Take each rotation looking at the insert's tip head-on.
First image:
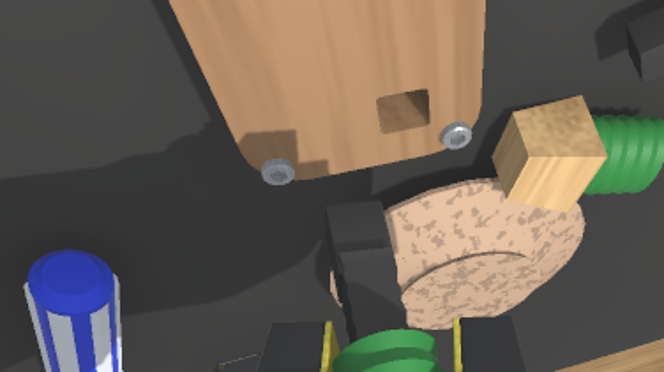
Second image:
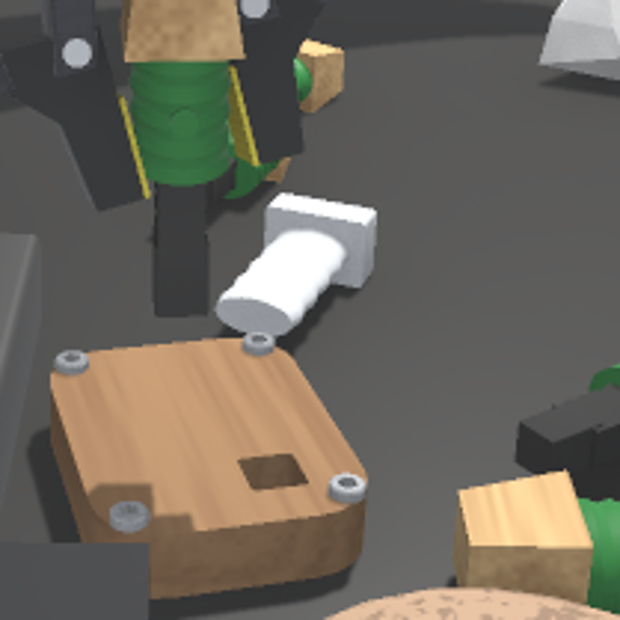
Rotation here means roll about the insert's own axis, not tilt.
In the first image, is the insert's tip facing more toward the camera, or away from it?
Away
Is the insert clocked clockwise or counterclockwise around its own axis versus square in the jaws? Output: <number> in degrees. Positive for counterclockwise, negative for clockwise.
10
